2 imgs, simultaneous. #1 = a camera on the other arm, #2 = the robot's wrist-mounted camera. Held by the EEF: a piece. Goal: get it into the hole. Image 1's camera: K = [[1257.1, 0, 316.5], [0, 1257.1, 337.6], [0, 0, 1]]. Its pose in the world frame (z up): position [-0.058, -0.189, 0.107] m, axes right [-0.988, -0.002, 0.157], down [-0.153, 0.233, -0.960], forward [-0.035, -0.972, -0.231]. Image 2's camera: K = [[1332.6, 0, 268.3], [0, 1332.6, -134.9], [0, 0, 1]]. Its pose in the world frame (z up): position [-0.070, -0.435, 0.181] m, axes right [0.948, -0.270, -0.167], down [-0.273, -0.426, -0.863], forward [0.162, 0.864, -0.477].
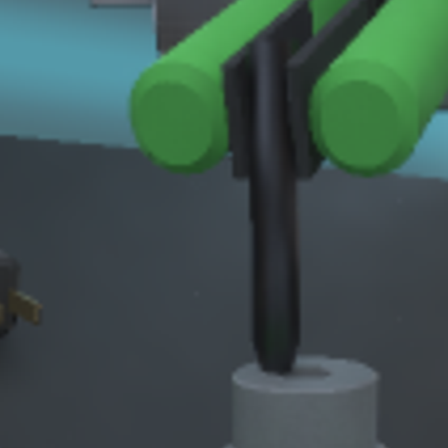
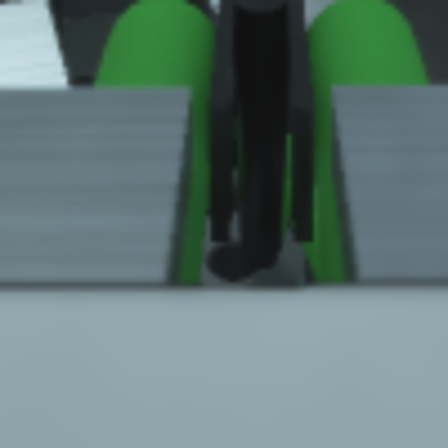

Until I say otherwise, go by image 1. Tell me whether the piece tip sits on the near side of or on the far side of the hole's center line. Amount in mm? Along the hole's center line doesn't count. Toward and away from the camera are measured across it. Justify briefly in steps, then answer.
Image 1: tip at (276, 369), hole at (304, 372)
Image 2: tip at (262, 257), hole at (234, 259)
Let g be the gap along the axis, d the offset away from image 1's camera, and s the offset to the right in image 1
s ≈ -3.1 mm
In image 1 it looks 0.3 mm out along the axis: 0.97 g + 0.23 d = 0.3
In image 2 it looks 0.2 mm out along the axis: 0.71 g - 0.68 d - 0.18 s = 0.2
Solving: g = 0.1 mm, d = 0.7 mm
Answer: 0.7 mm to the far side
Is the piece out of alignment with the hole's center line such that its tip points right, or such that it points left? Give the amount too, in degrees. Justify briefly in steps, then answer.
Tip at (276, 369)
30 mm back along its center line: (273, 93)
If it were straight, that would be at (273, 93)
The difference has a component of 0.0 px right
At about 9.44 px/mm, that's 0.0 / 9.44 = 0.0 mm
Its back end leans asin(0.0 / 30) = 0° that way
Answer: 0 deg
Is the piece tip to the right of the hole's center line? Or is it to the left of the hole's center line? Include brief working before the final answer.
Tip at (276, 369), hole at (304, 372)
Gap along the axis ≈ 0.2 mm
Pushed straight in, it lands at (276, 371)
Its miss has a component of 27.8 px left
Scale that way ≈ 9.05 px/mm
Offset = 27.8 / 9.05 = 3.1 mm
Answer: Left
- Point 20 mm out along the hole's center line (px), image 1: (302, 190)
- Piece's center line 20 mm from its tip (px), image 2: (261, 117)
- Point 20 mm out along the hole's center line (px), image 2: (232, 120)
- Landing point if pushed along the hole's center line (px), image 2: (262, 258)
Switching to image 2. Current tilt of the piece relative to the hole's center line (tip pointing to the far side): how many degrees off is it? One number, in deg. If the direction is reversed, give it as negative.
0
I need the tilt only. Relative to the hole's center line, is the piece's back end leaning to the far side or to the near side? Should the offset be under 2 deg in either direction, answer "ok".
ok
